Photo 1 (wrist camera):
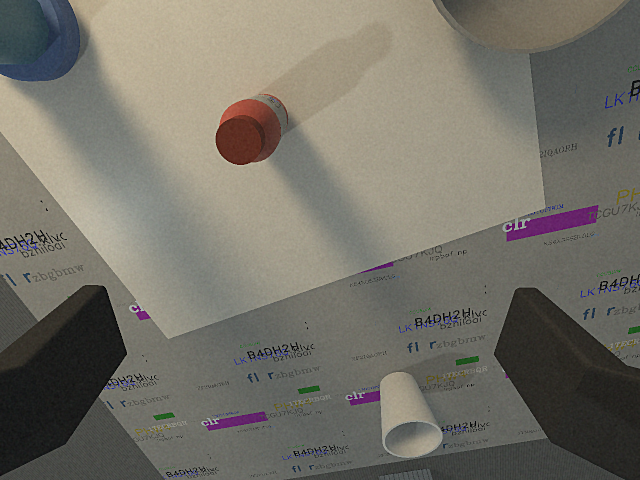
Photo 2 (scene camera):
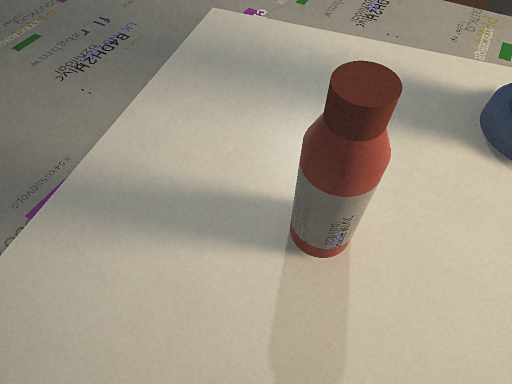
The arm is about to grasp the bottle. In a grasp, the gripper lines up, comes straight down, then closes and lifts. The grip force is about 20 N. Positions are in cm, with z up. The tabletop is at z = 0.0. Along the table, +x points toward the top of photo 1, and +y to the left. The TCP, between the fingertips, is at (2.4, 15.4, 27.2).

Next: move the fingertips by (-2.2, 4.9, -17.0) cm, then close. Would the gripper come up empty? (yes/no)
yes

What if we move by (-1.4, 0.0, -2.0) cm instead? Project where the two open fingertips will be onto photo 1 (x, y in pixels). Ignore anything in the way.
(162, 315) and (461, 316)

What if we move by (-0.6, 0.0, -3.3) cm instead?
(173, 272) and (451, 273)

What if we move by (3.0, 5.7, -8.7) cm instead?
(73, 136) and (291, 139)
